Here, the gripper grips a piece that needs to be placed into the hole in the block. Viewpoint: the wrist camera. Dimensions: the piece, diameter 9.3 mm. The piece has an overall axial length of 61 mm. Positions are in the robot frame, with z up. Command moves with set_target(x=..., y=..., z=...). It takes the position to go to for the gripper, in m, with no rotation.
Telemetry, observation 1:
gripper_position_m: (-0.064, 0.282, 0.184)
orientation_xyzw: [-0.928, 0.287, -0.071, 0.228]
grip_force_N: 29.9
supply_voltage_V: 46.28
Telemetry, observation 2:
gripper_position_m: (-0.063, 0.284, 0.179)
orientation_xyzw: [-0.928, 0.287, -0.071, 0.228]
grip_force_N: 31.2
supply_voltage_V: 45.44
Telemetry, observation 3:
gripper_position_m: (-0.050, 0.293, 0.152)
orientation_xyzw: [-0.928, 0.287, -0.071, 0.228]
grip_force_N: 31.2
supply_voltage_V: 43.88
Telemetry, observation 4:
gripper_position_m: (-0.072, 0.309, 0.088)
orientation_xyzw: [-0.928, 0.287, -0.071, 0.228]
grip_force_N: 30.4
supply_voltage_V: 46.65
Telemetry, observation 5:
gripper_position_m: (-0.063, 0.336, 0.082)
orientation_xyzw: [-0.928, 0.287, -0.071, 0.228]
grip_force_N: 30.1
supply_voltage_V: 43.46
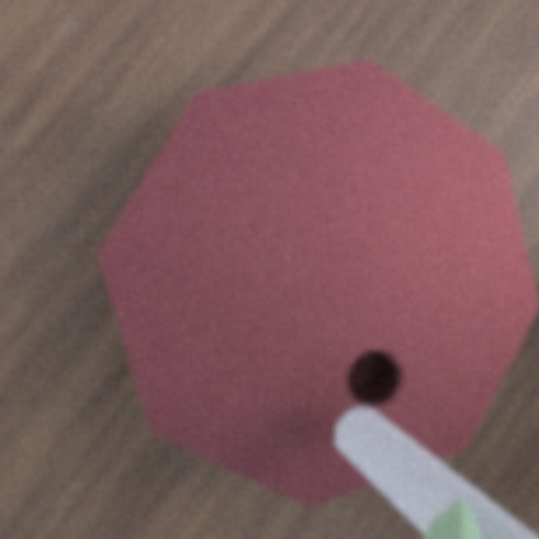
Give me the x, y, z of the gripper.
(-0.063, 0.336, 0.082)

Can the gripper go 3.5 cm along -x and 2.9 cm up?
set_target(x=-0.098, y=0.336, z=0.111)

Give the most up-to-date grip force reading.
30.1 N

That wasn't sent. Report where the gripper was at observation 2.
(-0.063, 0.284, 0.179)
